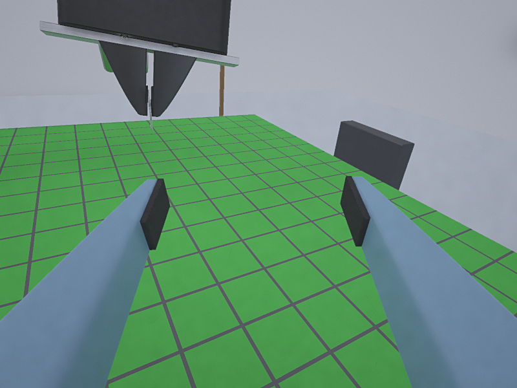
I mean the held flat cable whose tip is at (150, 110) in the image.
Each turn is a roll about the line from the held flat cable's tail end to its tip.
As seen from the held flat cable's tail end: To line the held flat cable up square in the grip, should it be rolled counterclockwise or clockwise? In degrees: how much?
counterclockwise, 6.4 deg
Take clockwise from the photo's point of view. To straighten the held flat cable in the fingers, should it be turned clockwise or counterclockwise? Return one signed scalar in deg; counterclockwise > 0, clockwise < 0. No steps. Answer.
-6.4
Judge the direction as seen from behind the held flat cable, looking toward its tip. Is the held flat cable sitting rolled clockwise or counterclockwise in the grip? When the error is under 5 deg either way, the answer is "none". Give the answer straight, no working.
clockwise
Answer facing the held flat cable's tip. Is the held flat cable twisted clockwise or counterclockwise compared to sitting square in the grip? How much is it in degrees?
counterclockwise, 6.4 deg
